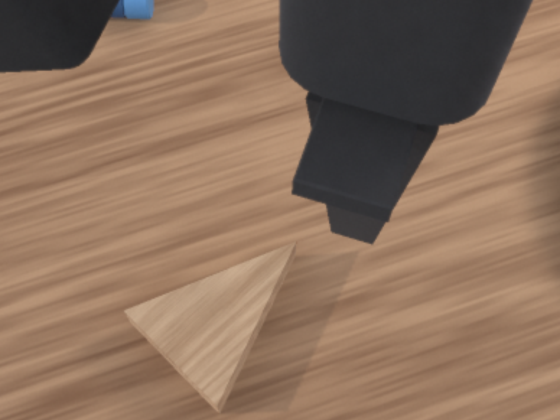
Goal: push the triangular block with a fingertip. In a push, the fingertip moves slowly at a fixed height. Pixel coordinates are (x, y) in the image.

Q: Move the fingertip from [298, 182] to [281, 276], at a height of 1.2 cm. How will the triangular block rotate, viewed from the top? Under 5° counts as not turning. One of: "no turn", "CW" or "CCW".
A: CW
